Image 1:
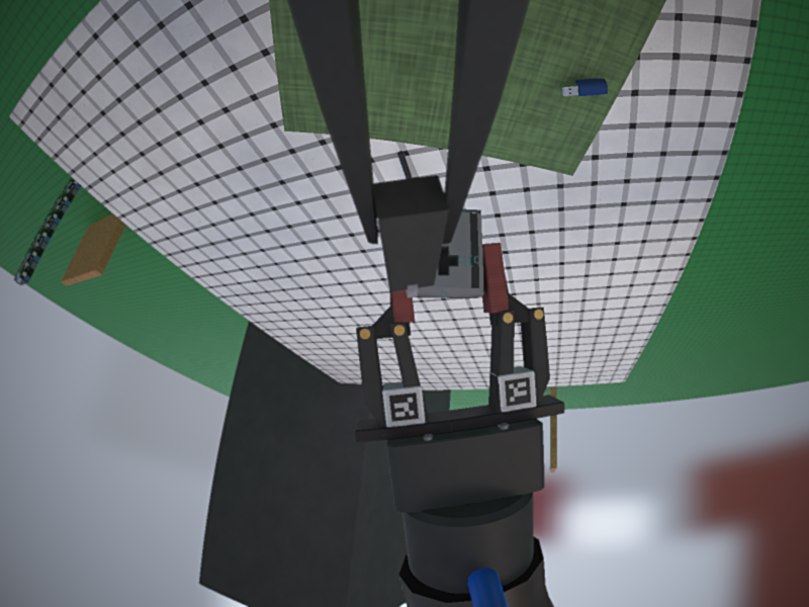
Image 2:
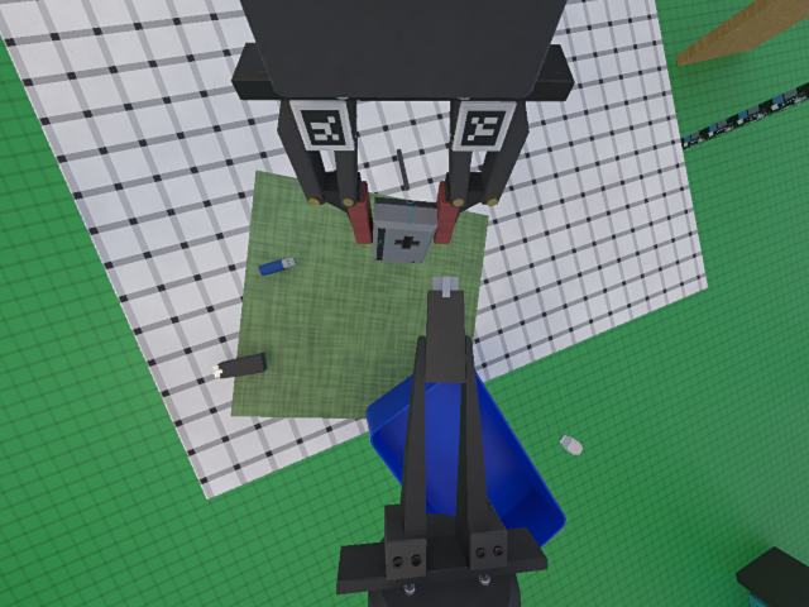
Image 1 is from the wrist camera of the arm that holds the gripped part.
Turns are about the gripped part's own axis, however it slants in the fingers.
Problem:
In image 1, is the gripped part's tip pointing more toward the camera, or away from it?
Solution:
away

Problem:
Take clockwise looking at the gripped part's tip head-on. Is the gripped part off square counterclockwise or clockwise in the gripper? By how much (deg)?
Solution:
10° clockwise

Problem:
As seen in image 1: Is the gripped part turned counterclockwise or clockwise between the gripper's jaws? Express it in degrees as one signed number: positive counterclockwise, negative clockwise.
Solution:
+10

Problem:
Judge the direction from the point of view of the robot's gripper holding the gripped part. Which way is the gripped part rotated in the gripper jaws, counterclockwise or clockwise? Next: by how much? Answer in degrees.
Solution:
10° counterclockwise
